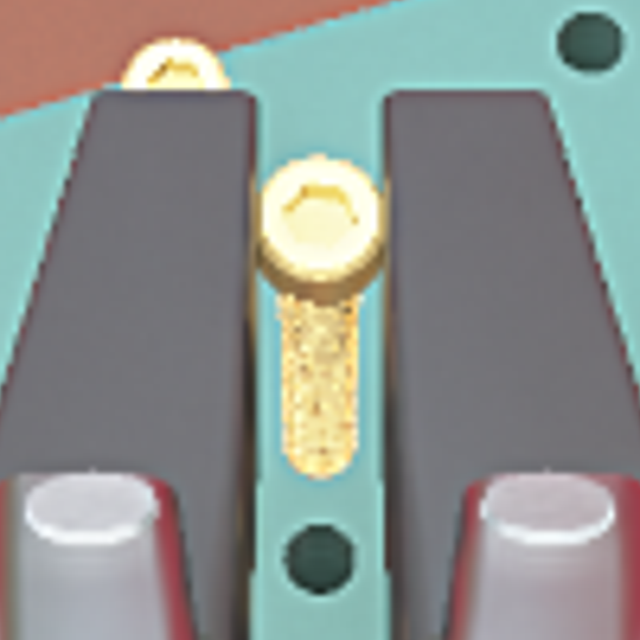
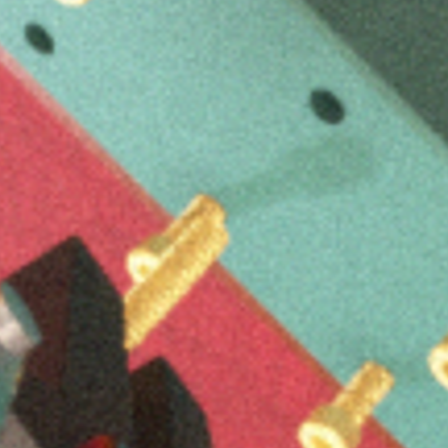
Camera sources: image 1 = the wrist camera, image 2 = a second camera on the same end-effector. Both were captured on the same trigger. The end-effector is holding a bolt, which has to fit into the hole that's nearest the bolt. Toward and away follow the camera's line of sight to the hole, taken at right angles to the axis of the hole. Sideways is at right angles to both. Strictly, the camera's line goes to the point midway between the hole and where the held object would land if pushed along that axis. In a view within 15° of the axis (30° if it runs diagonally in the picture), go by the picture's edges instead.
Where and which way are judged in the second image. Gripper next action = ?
It's lined up and straight, so guide it straight in.
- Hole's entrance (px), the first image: [320, 559]
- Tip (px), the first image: [319, 445]
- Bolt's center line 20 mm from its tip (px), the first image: [319, 310]
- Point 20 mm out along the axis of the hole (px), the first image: [320, 449]
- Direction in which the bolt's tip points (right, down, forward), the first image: [0.00, 0.37, 0.93]
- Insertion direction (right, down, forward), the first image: [0.00, 0.37, 0.93]
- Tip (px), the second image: [213, 231]
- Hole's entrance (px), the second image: [326, 106]
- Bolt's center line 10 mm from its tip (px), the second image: [153, 296]
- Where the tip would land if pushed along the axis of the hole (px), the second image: [327, 107]
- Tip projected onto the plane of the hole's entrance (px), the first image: [319, 559]

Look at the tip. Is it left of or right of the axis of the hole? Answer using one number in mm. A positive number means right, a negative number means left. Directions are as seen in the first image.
0.0

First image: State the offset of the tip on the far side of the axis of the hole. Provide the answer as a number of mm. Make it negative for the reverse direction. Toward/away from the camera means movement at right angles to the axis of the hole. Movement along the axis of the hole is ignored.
0.0
